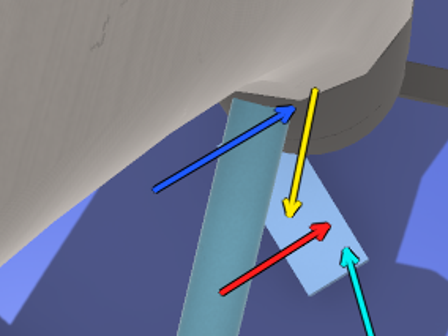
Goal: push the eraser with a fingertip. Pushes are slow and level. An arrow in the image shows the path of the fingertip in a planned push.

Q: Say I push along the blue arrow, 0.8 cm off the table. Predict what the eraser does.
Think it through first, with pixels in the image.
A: The push goes from (155, 189) to (291, 108).
In the image, it goes mostly right.
The center of mass is at (293, 204).
The push's line passes above the center of mass.
Pushing right, above the center of mass, turns it clockwise.
Answer: It slides, and turns clockwise by about 45° (seen from above).
